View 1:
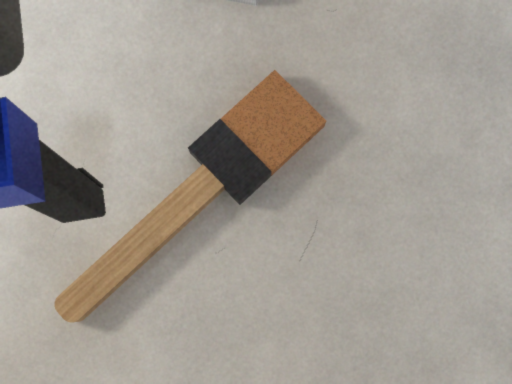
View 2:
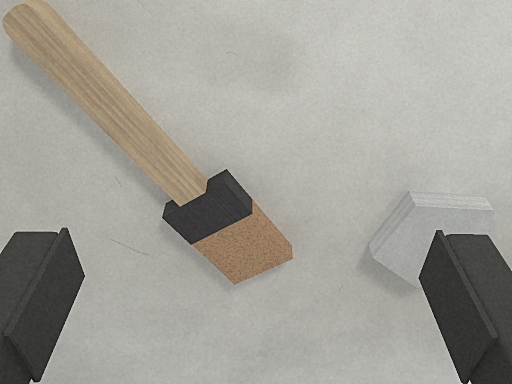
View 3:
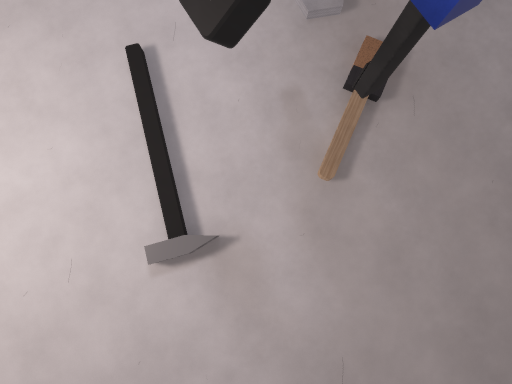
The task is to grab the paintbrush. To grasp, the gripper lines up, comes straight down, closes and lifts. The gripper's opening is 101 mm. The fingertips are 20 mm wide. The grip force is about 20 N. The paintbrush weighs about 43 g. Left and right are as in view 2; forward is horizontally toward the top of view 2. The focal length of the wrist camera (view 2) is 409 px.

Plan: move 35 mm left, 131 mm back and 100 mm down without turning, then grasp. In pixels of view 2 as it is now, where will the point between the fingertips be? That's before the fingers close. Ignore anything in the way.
[202, 282]

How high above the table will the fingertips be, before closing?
5 mm

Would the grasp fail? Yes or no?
Yes

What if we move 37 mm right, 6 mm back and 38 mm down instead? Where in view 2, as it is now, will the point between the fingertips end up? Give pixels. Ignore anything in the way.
[352, 190]

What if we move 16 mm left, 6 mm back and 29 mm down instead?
[208, 205]

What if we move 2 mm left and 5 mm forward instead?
[243, 240]
